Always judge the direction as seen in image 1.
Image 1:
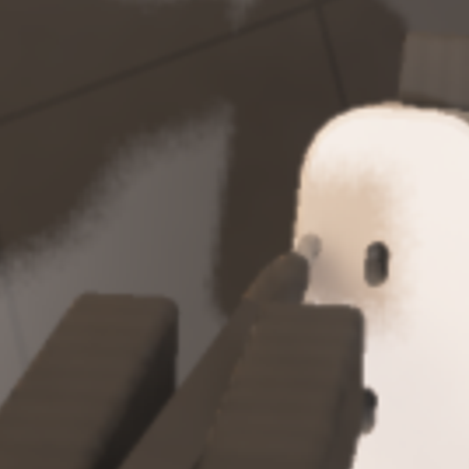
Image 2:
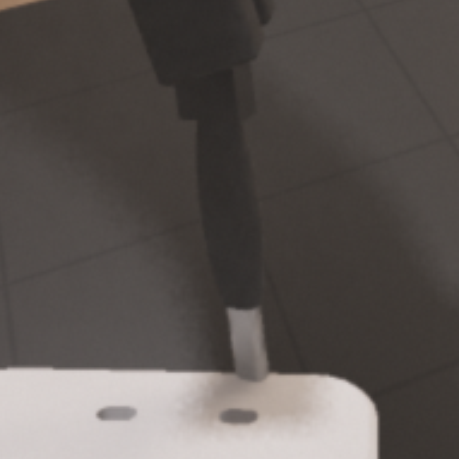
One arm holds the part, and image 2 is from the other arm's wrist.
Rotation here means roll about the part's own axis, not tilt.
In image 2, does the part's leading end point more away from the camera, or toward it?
away

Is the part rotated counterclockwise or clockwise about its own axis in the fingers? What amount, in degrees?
clockwise, 25 deg

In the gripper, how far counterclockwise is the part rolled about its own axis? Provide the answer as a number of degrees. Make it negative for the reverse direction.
-25
